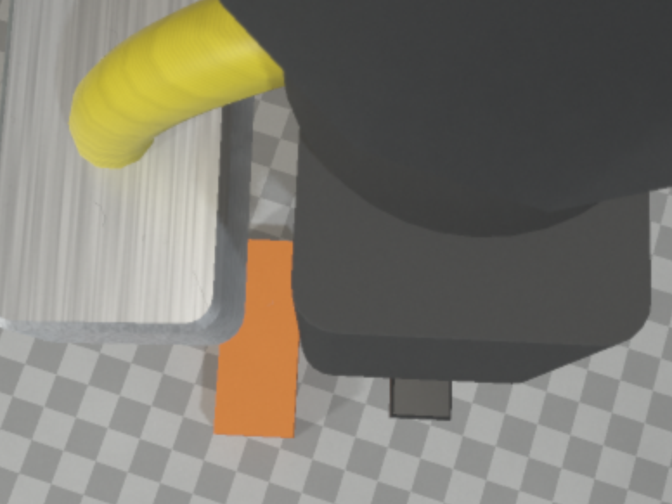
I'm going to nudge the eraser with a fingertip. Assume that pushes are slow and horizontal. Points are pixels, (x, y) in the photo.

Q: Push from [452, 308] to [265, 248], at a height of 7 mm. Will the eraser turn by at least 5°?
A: Yes.
